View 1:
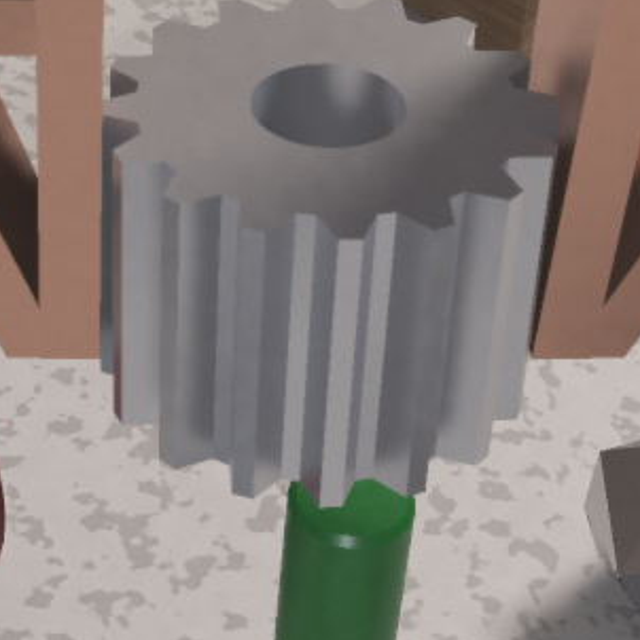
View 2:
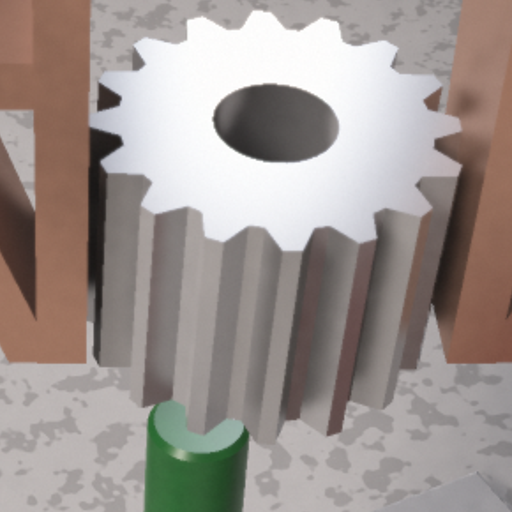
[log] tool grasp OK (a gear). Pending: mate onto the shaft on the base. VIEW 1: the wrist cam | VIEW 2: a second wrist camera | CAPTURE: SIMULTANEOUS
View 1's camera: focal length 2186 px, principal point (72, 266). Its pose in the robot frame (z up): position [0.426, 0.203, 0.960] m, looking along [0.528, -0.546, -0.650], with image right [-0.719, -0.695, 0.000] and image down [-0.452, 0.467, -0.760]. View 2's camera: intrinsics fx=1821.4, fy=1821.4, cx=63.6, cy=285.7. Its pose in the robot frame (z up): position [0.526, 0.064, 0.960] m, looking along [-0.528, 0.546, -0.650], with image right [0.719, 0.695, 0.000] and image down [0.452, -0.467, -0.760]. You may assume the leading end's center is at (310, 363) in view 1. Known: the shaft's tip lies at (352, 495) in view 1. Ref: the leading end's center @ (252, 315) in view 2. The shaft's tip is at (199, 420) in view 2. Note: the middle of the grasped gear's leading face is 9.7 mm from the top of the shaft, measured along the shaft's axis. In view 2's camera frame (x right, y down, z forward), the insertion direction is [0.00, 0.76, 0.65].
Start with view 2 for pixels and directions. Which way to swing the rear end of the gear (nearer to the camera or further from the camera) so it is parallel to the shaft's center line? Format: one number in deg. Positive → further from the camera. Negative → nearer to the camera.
4

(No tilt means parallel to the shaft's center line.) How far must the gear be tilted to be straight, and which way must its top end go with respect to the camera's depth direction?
4 degrees, top end away from the camera

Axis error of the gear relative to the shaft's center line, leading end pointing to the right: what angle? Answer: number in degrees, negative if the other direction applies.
-1
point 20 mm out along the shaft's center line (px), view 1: (386, 210)
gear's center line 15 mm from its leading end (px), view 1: (326, 119)
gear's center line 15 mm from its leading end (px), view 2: (274, 133)
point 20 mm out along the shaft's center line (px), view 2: (215, 184)
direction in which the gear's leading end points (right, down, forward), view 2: [-0.01, 0.72, 0.70]
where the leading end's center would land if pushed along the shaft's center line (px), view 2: (242, 422)
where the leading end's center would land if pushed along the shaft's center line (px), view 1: (298, 492)

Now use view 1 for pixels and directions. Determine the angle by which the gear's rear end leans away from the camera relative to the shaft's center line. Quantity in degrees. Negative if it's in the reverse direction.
3
